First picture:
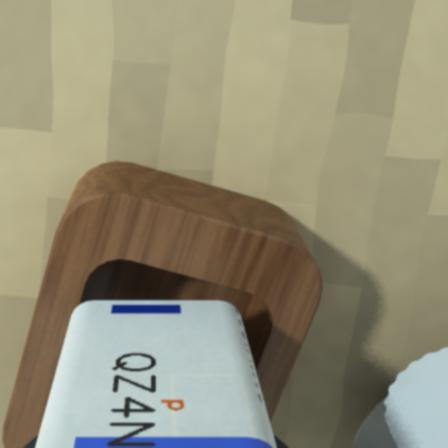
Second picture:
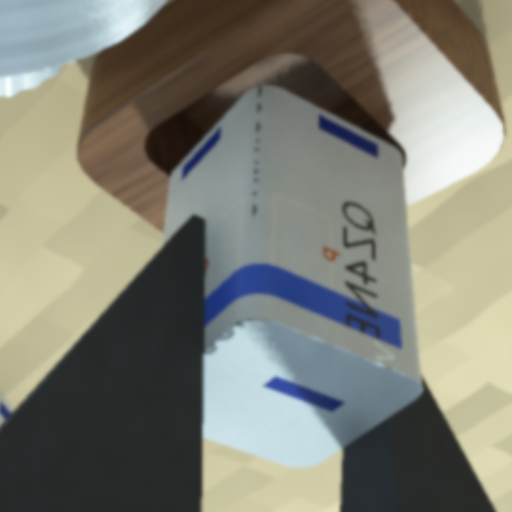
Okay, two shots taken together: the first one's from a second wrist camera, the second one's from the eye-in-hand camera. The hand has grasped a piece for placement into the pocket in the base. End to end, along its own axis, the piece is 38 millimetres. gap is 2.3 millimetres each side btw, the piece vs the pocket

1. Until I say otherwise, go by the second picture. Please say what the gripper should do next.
Turn the piece 17° clockwise, as seen from its tail end. Then push it straight in.
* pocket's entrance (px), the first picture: (161, 358)
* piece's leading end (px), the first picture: (156, 375)
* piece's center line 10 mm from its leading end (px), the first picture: (156, 417)
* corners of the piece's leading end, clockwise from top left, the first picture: (69, 299), (242, 299), (236, 446), (75, 446)
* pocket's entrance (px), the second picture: (276, 154)
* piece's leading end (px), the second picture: (285, 170)
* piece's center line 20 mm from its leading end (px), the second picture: (283, 280)
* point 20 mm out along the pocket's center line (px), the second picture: (276, 260)
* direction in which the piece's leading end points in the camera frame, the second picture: [0.00, -0.72, 0.69]
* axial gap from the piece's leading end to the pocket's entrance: 3.3 mm
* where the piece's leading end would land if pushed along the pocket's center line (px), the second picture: (285, 154)
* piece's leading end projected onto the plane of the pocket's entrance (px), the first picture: (156, 363)
